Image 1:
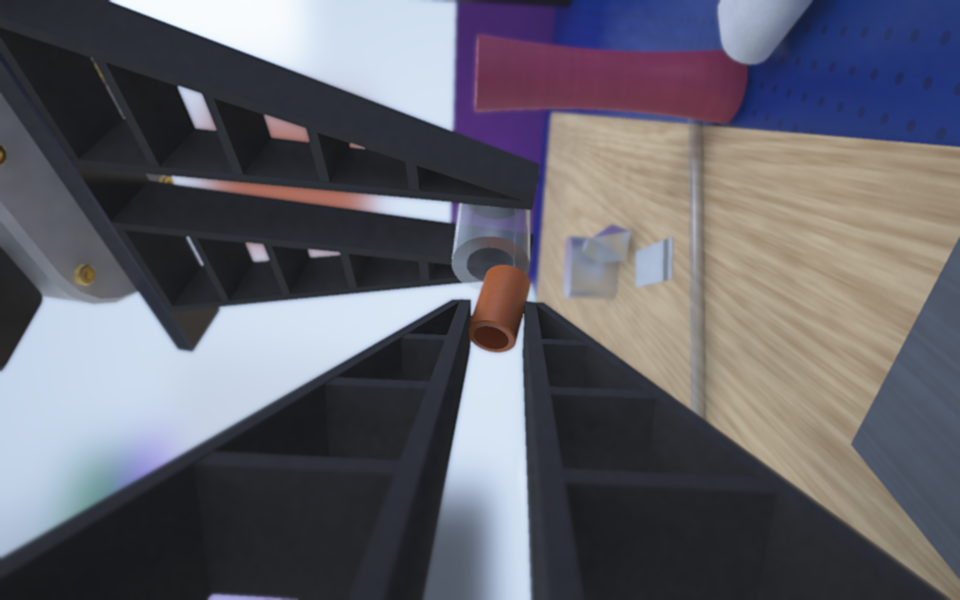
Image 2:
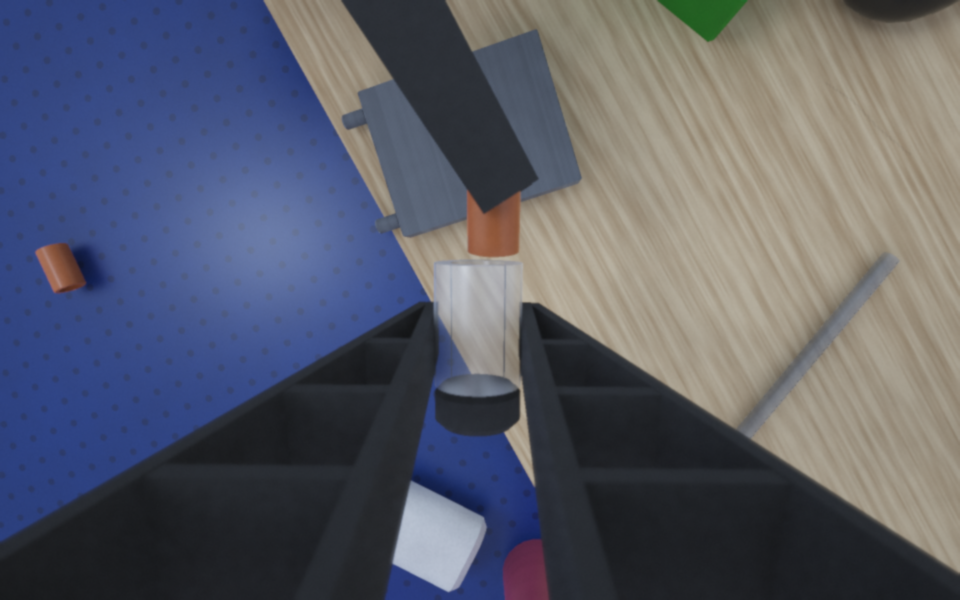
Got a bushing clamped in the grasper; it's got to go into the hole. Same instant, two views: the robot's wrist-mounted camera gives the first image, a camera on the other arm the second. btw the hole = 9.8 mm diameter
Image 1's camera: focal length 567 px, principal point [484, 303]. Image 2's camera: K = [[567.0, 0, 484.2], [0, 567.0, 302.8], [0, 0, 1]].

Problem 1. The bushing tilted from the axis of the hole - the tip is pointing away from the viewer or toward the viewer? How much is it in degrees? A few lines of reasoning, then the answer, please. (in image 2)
If it were straight, the bushing would be seen about 87° from end-on
It's seen about 76° from end-on
Its back end leans 87 - 76 = 11° toward the viewer, so its tip points away from the viewer
Final answer: 11 degrees away

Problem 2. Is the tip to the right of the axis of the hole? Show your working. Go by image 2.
Tip at [493, 250], hole at [478, 262]
Gap along the axis ≈ 1.9 mm
Pushed straight in, it lands at [493, 261]
Its miss has a component of 14.9 px to the right
Scale that way ≈ 5.56 px/mm
Offset = 14.9 / 5.56 = 2.7 mm
Final answer: Yes

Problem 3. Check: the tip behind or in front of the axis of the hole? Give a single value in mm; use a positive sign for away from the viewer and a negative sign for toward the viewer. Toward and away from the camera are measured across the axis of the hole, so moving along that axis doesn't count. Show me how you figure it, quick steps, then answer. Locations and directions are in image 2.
Image 2: tip at [493, 250], hole at [478, 262]
Image 1: tip at [507, 282], hole at [490, 265]
Let g be the gap along the axis, d the offset away from image 2's camera, and s the offset to the right in image 2
s ≈ 2.7 mm
In image 2 it looks 2.2 mm out along the axis: 1.0 g + 0.08 d = 2.2
In image 1 it looks 3.7 mm across the axis (right is positive): 1.0 d + 0.05 s = 3.7
Solving: g = 1.9 mm, d = 3.6 mm
Final answer: 3.6
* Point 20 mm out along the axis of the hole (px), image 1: [485, 344]
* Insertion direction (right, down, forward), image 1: [0.05, -0.75, 0.66]
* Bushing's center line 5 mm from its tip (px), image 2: [493, 223]
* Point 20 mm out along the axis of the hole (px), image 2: [478, 146]
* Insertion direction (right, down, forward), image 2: [-0.01, 0.99, 0.15]
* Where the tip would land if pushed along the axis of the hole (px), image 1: [508, 275]
